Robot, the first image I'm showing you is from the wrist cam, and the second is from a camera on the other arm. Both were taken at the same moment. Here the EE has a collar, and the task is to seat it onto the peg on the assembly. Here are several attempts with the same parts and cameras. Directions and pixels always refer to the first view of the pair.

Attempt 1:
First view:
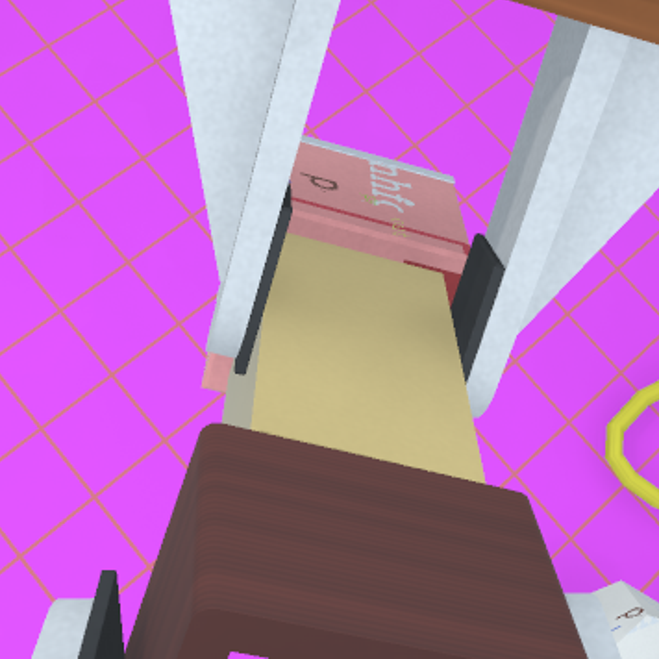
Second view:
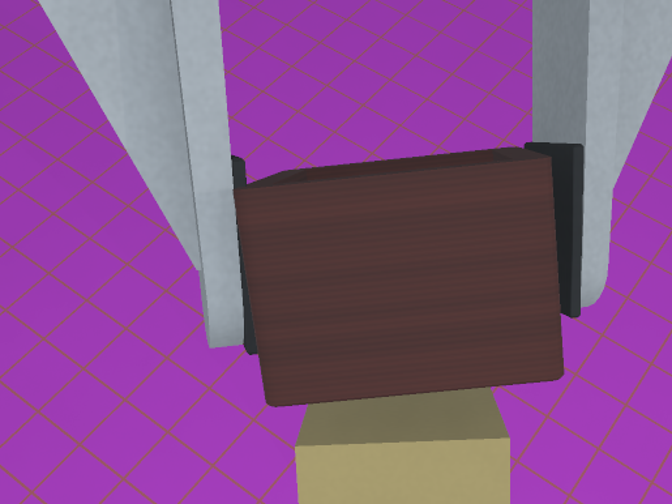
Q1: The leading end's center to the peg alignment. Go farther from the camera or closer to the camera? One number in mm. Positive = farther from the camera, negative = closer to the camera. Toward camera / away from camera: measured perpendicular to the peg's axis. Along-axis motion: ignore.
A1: 1.5

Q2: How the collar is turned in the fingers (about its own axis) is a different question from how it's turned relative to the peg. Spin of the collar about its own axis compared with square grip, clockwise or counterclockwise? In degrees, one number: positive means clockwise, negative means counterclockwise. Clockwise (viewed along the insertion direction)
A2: 18.7

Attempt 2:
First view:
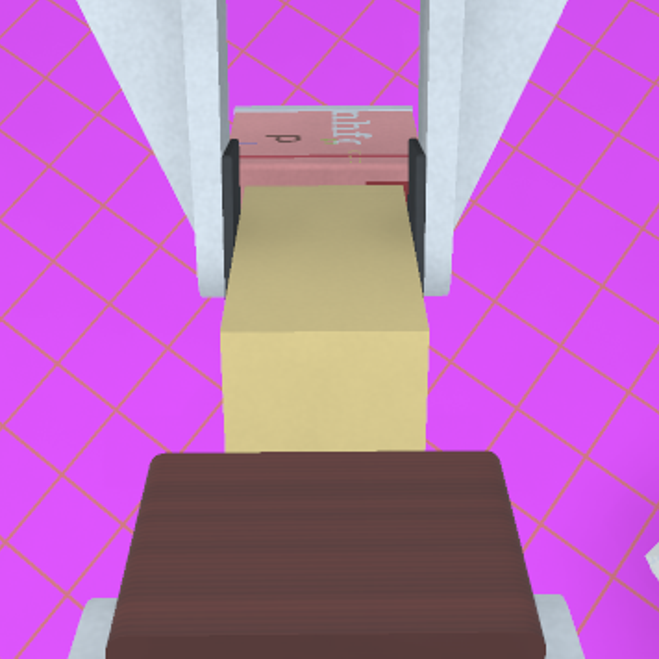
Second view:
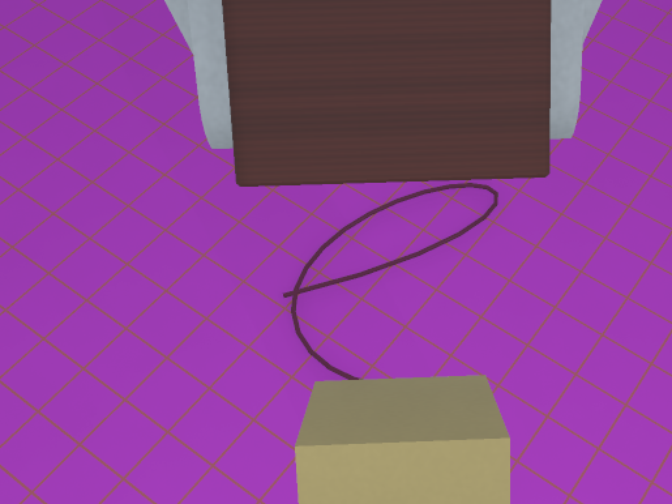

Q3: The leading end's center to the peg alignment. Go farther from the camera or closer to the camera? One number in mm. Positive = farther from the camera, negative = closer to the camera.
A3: 0.0

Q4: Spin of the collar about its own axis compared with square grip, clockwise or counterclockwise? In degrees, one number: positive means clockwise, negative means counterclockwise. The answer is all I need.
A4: 0.0
